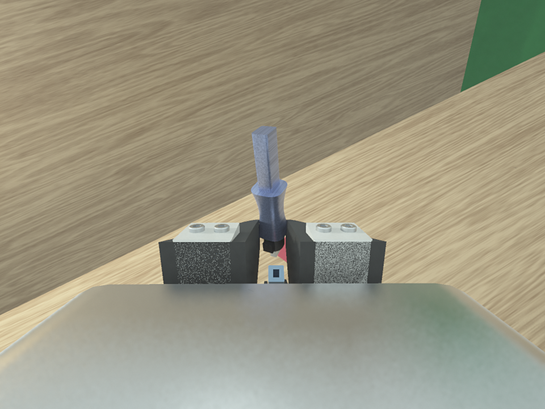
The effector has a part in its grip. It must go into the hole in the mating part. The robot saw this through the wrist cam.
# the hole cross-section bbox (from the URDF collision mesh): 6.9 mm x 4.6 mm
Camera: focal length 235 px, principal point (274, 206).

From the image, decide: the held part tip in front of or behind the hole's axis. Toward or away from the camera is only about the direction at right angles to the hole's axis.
In front
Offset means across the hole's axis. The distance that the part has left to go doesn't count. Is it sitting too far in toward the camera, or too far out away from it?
Too far in toward the camera
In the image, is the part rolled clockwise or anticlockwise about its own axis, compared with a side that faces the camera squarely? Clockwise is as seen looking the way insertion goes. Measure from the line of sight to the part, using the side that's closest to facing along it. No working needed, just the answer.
Clockwise
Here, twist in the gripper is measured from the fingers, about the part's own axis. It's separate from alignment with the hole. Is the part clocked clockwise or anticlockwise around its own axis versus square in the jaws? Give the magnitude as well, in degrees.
Can't tell exactly from this view: probably between 36.0° clockwise and 4.0° clockwise. A closer look or another angle would help.
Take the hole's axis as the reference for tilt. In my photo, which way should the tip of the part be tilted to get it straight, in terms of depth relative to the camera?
Away from the camera
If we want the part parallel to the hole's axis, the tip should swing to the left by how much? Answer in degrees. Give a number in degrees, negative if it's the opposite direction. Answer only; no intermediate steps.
+4.0
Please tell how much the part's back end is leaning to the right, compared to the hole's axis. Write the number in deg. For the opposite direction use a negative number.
-4.0
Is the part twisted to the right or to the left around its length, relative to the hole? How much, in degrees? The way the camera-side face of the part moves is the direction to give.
Can't tell exactly from this view: probably between 38.0° left and 7.0° left. I'd look again from closer, or from another side.
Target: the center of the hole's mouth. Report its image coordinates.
(276, 273)
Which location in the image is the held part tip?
(275, 253)
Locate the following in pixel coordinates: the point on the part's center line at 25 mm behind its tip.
(272, 223)
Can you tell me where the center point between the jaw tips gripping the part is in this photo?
(272, 233)
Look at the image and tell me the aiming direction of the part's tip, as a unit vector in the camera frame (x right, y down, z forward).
[0.07, 0.81, 0.59]
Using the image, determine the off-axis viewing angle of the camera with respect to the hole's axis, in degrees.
33.3
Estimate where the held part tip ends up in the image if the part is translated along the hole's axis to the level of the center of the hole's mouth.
(275, 278)
